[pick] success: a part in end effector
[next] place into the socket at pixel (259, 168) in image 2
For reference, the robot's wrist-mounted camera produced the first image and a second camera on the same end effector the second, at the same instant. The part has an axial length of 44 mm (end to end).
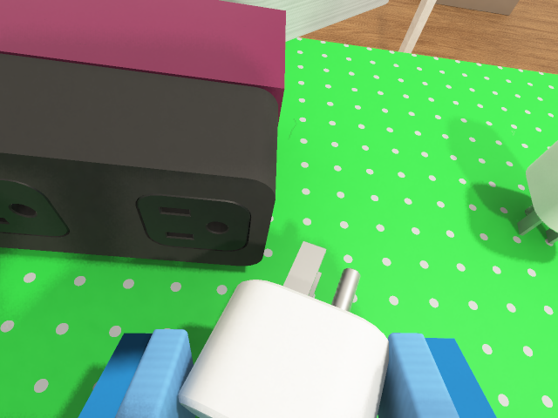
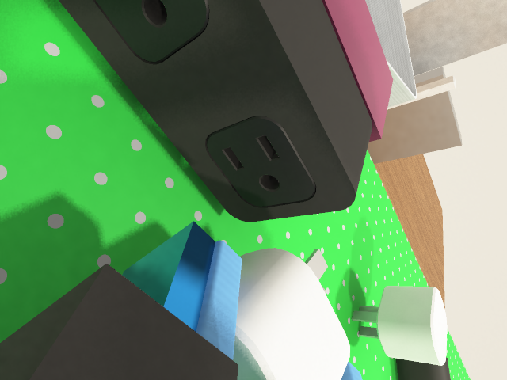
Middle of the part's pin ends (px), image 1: (331, 264)
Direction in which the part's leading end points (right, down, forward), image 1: [0.39, -0.72, 0.58]
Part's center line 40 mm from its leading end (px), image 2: (240, 375)
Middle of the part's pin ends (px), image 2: (311, 274)
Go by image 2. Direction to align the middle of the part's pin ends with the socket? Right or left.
Left
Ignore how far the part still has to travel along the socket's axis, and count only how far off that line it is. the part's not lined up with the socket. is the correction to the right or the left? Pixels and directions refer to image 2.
to the left
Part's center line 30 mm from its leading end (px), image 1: (289, 374)
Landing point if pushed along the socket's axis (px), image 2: (318, 251)
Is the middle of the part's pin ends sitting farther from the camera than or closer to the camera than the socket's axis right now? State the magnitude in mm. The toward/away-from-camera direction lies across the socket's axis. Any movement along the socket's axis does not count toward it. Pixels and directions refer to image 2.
Farther, 26.4 mm
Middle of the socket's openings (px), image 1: (196, 226)
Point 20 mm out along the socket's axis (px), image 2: (229, 218)
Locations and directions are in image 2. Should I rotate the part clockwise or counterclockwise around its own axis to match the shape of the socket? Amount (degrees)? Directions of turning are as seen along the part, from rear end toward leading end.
Clockwise, 9°
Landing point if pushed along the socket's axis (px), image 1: (328, 235)
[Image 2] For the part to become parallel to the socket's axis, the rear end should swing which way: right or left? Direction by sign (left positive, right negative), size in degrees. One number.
-15
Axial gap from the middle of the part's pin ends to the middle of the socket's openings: 9.2 mm
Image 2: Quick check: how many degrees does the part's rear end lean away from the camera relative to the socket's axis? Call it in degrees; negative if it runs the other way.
-17
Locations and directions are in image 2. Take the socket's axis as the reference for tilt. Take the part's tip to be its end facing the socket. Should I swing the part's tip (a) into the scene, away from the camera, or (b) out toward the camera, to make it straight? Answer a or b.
b
